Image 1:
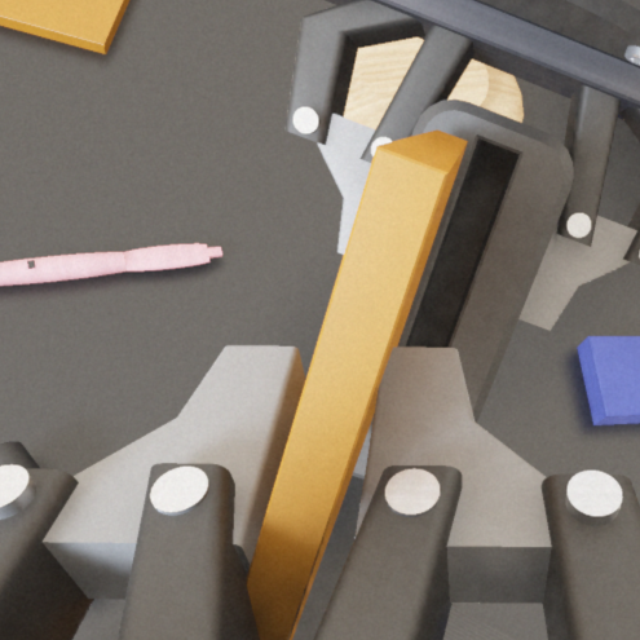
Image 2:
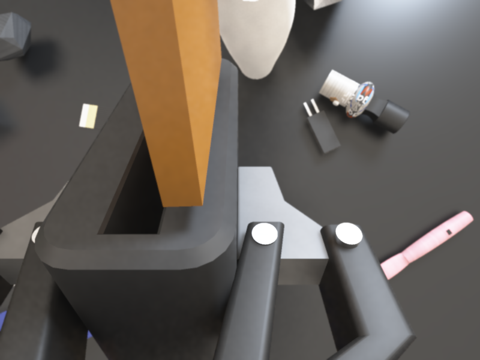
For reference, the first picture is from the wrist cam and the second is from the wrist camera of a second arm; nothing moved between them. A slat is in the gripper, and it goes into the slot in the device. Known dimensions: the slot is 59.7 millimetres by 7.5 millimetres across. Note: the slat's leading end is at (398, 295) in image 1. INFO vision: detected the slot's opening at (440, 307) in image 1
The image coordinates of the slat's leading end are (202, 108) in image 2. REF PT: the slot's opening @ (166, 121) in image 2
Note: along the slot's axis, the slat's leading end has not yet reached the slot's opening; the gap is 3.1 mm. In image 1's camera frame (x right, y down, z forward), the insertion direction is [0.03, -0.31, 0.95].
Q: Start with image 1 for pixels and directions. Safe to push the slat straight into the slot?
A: Not yet. Shift the slat 7.2 mm to the right and 2.8 mm toward the bottom of the picture. Then guide it straight in.

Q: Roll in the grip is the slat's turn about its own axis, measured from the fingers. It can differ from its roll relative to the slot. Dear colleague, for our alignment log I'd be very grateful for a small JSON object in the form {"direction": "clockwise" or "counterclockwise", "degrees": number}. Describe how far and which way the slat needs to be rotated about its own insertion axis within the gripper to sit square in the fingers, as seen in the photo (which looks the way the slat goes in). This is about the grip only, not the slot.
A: {"direction": "counterclockwise", "degrees": 19.8}

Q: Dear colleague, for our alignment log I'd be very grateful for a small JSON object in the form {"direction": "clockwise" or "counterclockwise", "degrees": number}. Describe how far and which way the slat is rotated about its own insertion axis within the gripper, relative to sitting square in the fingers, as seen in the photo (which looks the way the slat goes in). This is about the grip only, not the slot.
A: {"direction": "clockwise", "degrees": 19.8}
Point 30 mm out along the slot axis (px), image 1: (423, 356)
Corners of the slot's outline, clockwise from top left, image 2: (172, 67), (198, 67), (156, 231), (102, 231)
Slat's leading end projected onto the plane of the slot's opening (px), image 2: (203, 122)
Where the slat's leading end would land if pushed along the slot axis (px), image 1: (401, 292)

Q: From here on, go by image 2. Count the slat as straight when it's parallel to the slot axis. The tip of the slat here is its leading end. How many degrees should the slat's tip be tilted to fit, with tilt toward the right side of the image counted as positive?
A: -1.6°

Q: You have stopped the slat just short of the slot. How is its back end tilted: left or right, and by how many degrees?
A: Left, 1.6°
